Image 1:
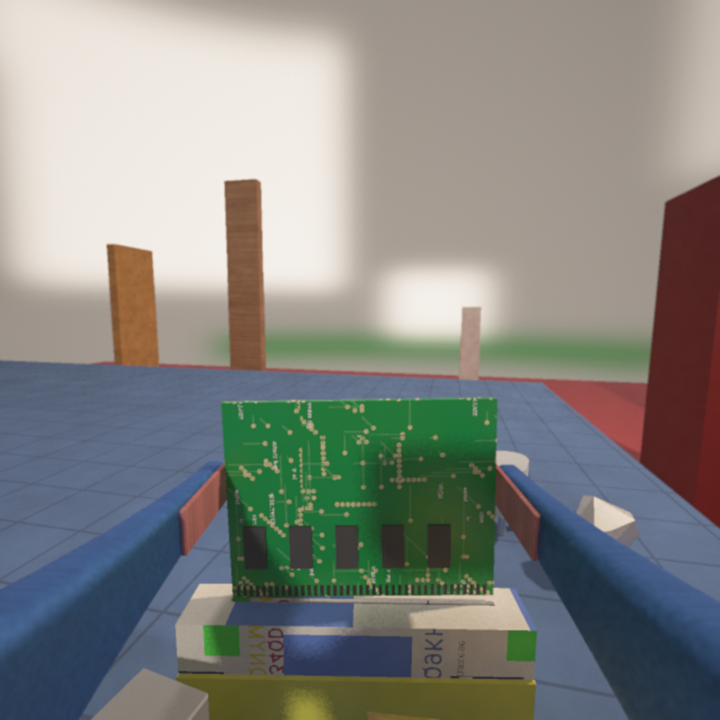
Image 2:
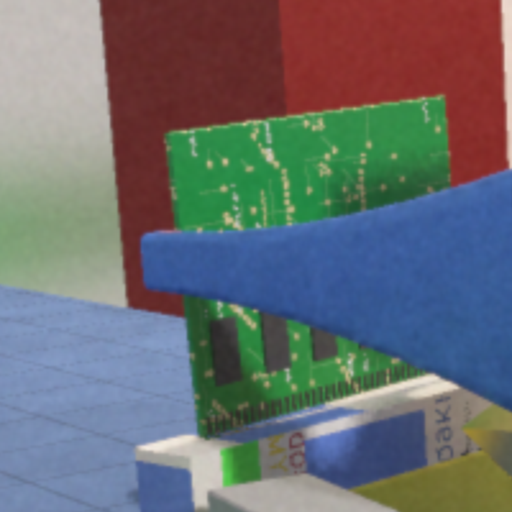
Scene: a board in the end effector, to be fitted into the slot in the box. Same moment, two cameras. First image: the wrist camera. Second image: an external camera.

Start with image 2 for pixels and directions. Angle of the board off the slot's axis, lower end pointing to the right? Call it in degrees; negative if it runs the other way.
1
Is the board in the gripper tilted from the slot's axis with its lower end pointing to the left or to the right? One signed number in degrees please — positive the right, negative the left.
1
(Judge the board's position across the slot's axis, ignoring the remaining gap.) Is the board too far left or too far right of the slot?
left
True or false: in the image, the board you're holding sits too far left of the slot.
True
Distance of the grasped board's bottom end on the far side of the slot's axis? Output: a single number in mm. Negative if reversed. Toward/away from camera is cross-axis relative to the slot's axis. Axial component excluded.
1.0
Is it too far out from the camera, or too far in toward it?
Too far out from the camera, 1.0 mm.
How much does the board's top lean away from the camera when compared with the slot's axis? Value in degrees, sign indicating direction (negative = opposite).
-1
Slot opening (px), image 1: x=362, y=601
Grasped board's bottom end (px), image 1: x=362, y=595
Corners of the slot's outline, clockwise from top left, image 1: x=237, y=597, x=488, y=601, x=490, y=605, x=235, y=601
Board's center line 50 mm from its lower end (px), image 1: x=359, y=439
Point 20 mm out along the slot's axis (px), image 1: x=362, y=540
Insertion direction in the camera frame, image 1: [-0.01, 0.99, 0.13]
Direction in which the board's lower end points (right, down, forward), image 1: [0.02, 0.99, 0.12]
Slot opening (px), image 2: x=344, y=404
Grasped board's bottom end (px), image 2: x=339, y=398
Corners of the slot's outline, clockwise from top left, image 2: x=206, y=437, x=459, y=374, x=466, y=375, x=212, y=438
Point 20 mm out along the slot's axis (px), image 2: x=338, y=314
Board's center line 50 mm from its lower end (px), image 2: x=319, y=170
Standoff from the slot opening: 1.1 mm
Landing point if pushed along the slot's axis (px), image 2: x=340, y=404
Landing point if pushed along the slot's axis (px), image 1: x=362, y=598
